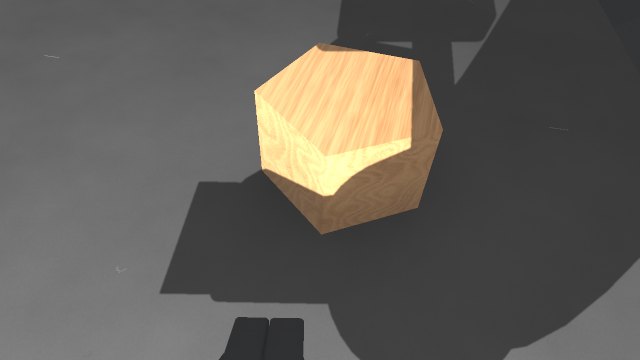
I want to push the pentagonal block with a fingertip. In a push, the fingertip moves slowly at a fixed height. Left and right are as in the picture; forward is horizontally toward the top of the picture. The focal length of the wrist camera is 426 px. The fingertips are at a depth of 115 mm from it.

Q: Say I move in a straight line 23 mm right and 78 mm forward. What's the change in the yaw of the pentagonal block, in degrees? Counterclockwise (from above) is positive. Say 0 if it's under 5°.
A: 0
